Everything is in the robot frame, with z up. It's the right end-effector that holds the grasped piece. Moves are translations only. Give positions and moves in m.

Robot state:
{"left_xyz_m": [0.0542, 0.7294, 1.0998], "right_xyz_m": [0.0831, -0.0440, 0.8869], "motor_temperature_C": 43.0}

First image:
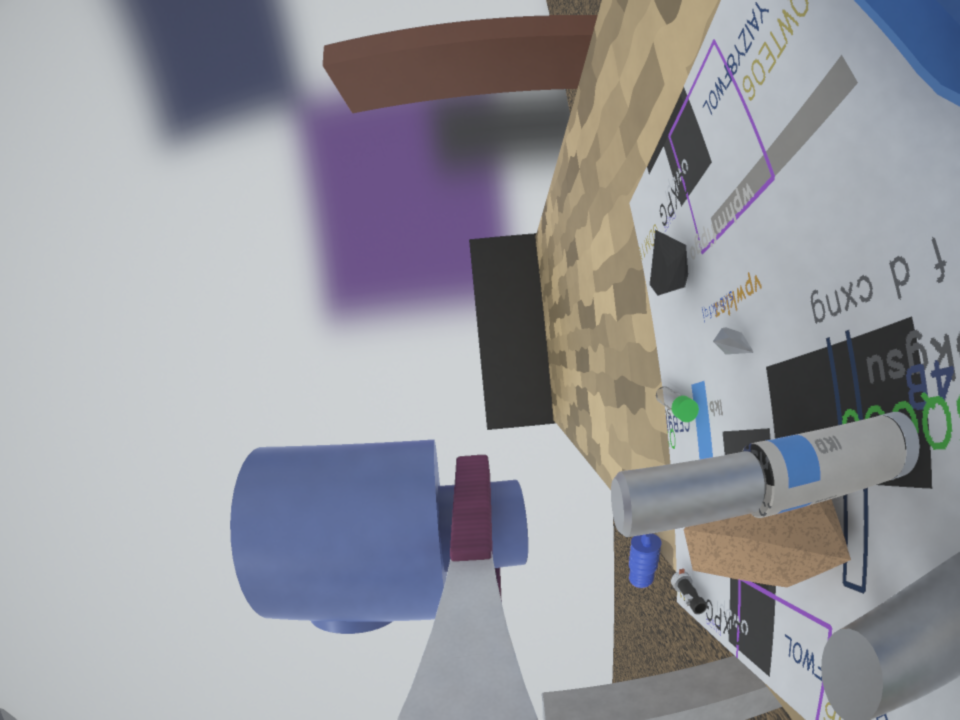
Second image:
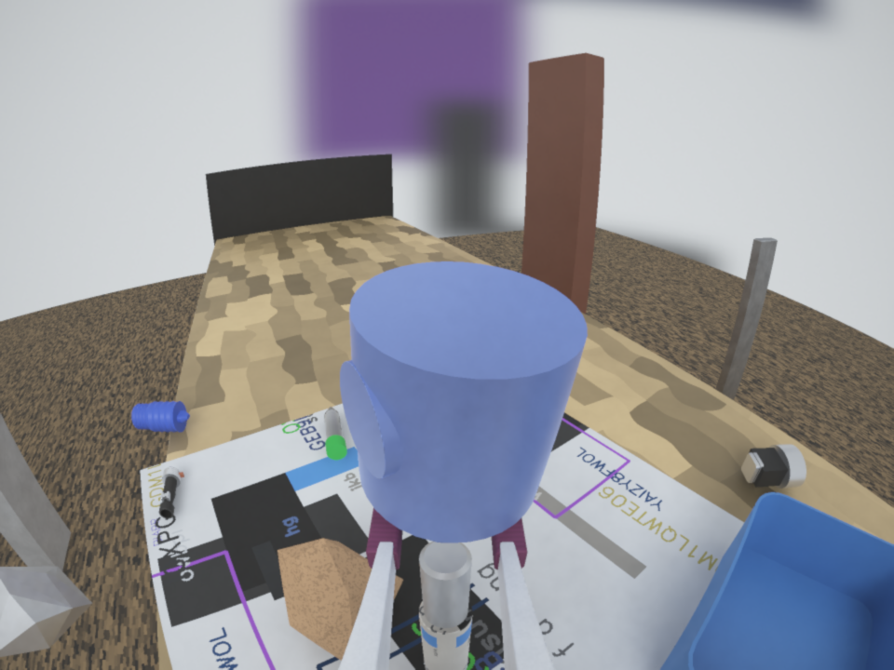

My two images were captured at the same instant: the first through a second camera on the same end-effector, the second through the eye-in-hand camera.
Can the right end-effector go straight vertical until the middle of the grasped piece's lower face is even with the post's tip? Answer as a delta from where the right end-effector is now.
[0.0000, 0.0000, -0.0315]
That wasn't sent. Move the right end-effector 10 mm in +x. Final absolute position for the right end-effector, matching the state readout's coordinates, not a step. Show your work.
Now at [0.0831, -0.0440, 0.8869]
Move by [0.0100, 0.0000, 0.0000]
x: 0.0831 + 0.0100 = 0.0931
y: -0.0440 + 0.0000 = -0.0440
z: 0.8869 + 0.0000 = 0.8869
Final answer: [0.0931, -0.0440, 0.8869]
